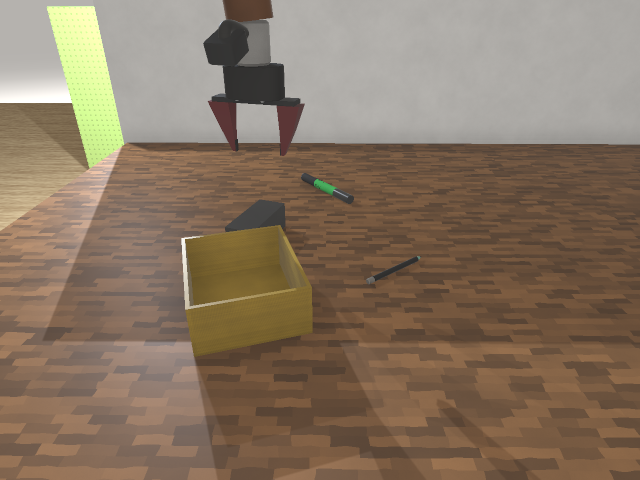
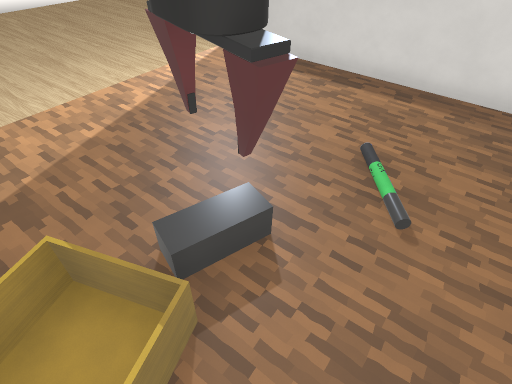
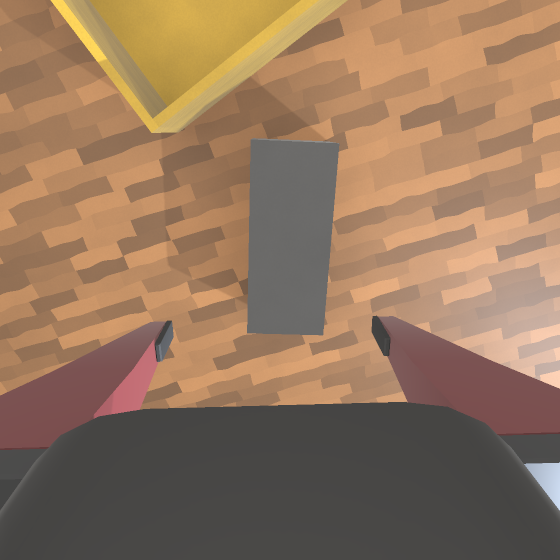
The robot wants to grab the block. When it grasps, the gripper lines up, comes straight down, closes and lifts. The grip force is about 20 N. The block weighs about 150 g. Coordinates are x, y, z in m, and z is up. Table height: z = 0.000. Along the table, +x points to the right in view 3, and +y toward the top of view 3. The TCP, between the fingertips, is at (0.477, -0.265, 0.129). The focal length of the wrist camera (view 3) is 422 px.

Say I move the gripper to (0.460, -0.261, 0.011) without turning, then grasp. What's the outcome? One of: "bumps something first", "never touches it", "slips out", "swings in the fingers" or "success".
bumps something first

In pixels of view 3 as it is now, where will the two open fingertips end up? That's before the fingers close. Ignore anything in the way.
(188, 232) and (296, 230)

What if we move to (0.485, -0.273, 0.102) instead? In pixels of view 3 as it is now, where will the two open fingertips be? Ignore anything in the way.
(212, 317) and (375, 313)

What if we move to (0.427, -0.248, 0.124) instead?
(11, 272) and (213, 268)

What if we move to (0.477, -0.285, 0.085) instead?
(199, 325) and (344, 322)
